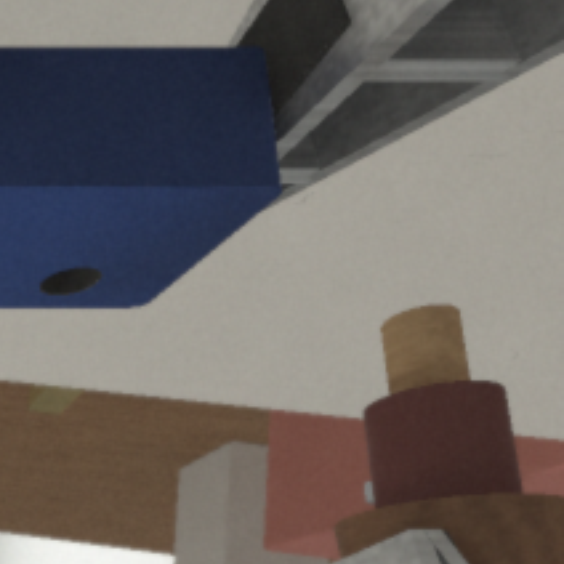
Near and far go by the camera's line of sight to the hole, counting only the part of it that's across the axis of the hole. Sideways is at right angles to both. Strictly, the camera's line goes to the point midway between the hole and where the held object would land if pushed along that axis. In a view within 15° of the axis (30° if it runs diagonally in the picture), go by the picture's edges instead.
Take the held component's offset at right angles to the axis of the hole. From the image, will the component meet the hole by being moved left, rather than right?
Yes
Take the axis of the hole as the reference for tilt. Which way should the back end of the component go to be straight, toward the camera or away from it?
Away from the camera, by 4.9°.
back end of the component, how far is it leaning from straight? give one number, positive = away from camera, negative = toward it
-4.9°
